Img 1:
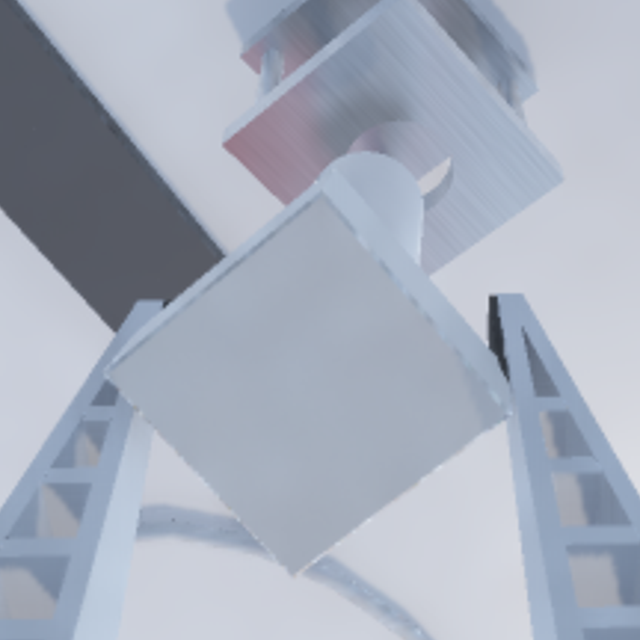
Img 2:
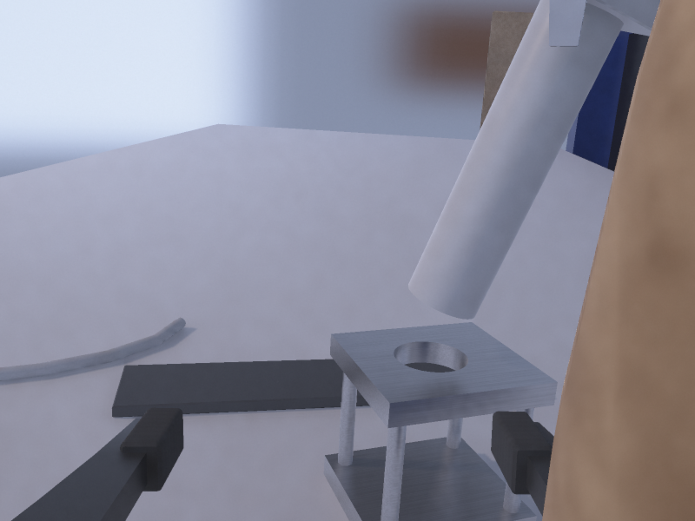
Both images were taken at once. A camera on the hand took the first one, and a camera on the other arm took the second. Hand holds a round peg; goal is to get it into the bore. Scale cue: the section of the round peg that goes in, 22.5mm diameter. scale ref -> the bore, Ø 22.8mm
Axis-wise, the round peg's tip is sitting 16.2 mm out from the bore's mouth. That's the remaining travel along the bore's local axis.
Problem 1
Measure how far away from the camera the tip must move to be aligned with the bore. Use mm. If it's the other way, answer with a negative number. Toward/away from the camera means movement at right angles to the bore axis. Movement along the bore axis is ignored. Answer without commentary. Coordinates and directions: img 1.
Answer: 0.5
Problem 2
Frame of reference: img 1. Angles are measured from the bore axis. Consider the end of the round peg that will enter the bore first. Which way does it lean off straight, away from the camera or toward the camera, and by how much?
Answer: Away from the camera, 19°
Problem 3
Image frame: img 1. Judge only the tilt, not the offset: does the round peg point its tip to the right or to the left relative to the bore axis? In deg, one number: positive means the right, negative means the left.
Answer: 3
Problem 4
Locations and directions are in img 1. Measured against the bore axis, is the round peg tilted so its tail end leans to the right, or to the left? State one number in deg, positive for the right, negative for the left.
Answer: -3
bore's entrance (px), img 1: (398, 170)
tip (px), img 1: (366, 208)
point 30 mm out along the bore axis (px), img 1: (402, 247)
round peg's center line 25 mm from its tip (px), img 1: (357, 236)
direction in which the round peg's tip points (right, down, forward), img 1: [0.04, -0.26, 0.96]
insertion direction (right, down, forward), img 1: [-0.02, -0.56, 0.83]
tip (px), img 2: (441, 299)
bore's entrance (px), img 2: (430, 356)
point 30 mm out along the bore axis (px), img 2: (439, 261)
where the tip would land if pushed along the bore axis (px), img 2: (436, 348)
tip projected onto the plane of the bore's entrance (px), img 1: (366, 169)
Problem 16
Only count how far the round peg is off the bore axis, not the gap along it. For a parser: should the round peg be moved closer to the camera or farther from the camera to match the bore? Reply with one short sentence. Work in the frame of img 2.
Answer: It should be moved closer to the camera.
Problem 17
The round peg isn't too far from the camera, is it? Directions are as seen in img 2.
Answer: Yes, it is.
